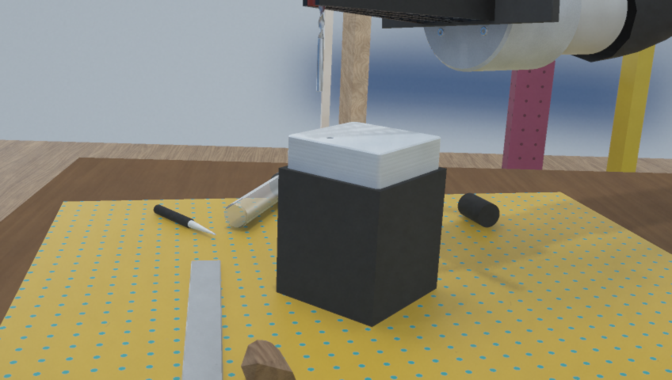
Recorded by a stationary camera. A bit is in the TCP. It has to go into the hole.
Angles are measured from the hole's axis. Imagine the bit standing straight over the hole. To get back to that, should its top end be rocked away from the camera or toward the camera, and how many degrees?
Toward the camera, 7 degrees.
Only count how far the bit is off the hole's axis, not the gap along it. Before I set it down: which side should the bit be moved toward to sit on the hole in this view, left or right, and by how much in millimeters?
Right, 6.3 millimeters
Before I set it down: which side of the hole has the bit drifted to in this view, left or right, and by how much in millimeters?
Left, 6.3 millimeters
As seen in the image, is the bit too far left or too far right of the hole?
Too far left
